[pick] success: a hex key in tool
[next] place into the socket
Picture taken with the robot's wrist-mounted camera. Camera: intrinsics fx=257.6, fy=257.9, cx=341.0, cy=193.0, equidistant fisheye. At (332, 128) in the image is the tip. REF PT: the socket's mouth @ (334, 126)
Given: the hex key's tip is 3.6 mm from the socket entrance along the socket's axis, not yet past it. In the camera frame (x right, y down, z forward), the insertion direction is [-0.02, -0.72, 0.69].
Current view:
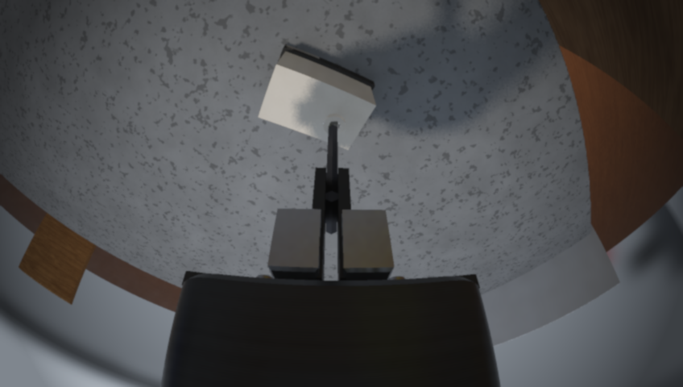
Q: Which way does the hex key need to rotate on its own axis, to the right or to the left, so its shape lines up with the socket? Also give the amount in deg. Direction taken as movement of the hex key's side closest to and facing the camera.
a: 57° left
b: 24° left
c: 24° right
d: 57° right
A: c
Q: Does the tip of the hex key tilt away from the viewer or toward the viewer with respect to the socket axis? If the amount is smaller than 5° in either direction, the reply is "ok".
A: ok
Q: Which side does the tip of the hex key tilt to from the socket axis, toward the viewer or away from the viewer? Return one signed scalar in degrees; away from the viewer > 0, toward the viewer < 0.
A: 0
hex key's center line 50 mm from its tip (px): (331, 193)
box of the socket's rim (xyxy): [328, 121, 339, 130]
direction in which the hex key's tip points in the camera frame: [-0.02, -0.72, 0.69]
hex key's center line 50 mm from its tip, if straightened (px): (331, 193)
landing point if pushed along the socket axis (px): (333, 125)
